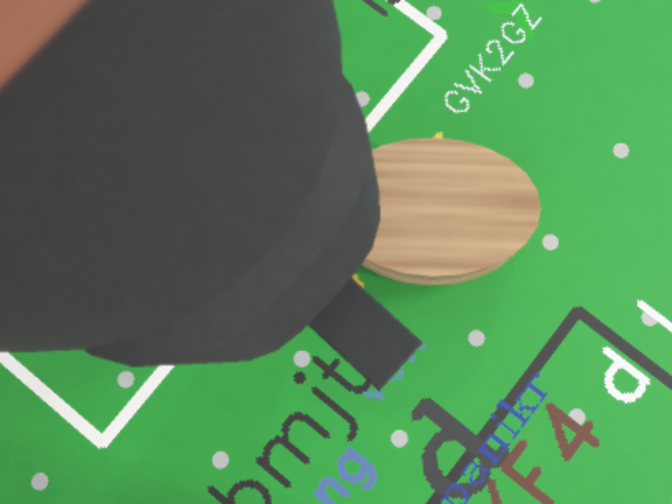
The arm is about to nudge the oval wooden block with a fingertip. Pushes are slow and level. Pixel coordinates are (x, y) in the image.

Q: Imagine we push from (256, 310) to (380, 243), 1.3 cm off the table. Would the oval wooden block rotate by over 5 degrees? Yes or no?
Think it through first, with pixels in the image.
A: In the image, it goes mostly right.
The center of mass is at (432, 215).
The push's line passes through the center of mass.
Pushing right, through the center of mass, slides it with almost no turn.
Answer: No
